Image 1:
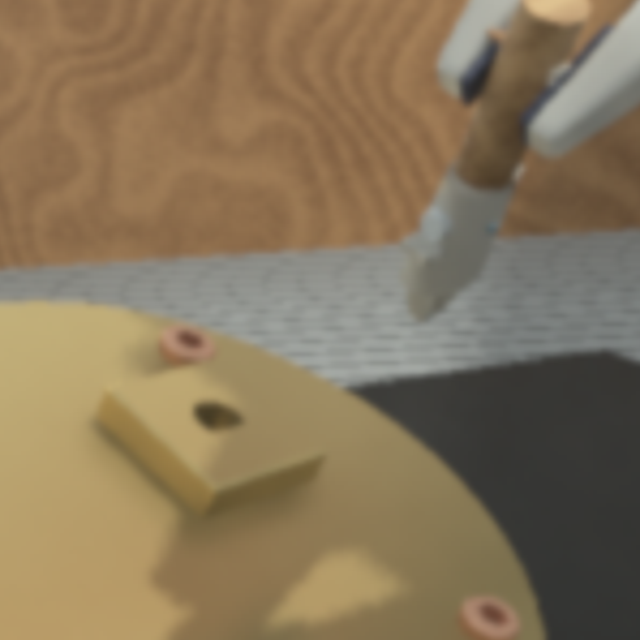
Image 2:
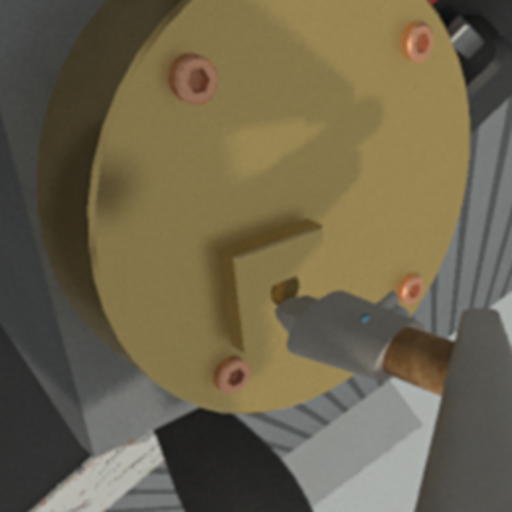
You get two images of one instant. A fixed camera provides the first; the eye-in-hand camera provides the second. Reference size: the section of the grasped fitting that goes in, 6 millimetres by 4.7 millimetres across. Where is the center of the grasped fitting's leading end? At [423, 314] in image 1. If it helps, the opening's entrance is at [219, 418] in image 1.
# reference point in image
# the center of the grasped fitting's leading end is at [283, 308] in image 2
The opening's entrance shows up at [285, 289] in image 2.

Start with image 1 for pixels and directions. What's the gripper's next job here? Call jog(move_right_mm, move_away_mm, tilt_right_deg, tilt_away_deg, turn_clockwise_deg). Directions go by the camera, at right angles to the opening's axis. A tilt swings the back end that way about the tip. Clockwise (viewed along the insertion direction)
jog(-16.4, -7.3, 2, 9, 7)
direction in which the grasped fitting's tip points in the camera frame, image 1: [-0.28, 0.68, 0.68]
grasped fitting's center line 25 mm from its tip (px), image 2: [428, 361]
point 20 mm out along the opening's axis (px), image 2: [364, 333]
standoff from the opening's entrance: 19.1 mm
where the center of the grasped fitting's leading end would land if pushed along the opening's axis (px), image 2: [205, 263]
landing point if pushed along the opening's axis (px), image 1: [362, 444]

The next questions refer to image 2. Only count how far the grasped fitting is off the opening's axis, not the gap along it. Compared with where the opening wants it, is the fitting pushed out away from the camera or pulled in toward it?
Pulled in

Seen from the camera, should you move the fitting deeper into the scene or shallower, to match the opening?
Deeper
